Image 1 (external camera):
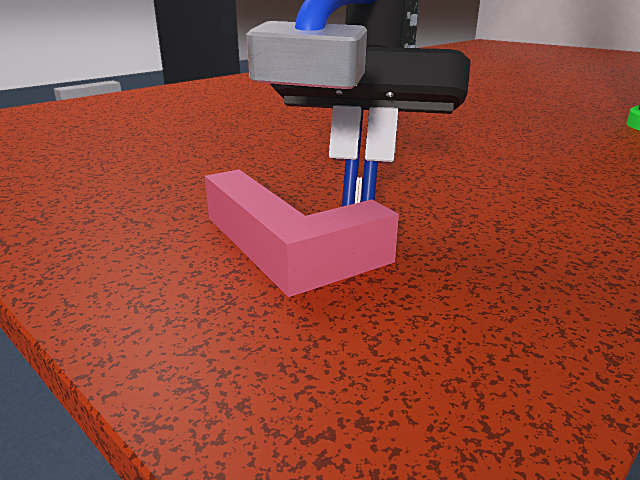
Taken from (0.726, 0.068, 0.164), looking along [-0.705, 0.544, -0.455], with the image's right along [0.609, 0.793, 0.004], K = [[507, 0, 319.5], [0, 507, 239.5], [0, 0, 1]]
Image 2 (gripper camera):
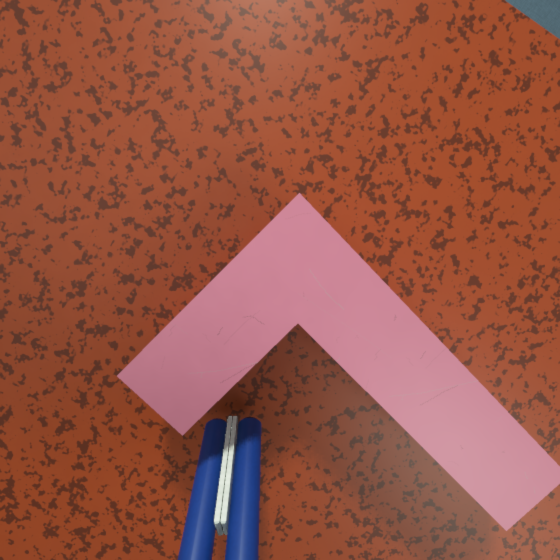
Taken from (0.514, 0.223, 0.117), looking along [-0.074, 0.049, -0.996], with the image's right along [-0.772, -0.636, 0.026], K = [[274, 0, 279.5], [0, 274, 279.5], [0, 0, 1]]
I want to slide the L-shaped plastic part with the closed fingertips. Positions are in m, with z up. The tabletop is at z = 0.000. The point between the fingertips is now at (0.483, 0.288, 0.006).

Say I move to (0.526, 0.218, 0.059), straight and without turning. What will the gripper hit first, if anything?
The L-shaped plastic part

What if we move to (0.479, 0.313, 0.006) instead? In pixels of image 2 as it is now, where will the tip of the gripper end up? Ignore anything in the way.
(203, 471)

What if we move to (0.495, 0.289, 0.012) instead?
(205, 415)

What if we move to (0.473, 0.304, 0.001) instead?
(230, 453)

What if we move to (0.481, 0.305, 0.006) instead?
(213, 453)
